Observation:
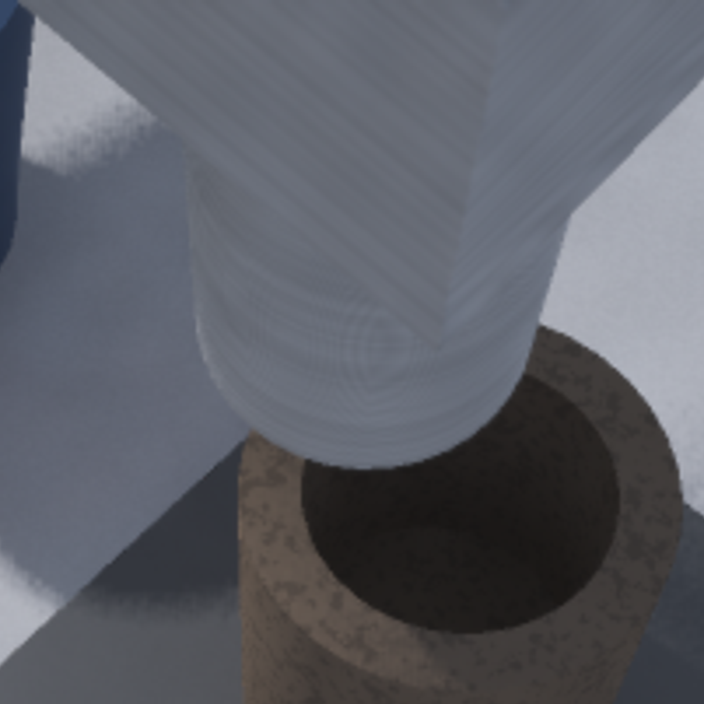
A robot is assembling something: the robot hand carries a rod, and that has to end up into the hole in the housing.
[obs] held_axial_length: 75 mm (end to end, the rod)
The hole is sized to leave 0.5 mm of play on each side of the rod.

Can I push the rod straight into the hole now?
No. Swing the rod's top 9° away from the viewer, pivoting on its tip. Move the rod 11.1 mm to the right and 4.9 mm toward the viewer. Then push it straight in.
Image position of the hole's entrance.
(460, 492)
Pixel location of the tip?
(365, 309)
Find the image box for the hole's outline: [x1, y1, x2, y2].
[301, 359, 619, 633]
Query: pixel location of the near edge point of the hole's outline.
(442, 632)
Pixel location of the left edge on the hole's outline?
(302, 471)
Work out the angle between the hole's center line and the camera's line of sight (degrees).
34°
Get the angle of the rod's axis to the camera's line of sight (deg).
30°
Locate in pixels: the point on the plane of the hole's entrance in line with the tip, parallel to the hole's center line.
(354, 435)
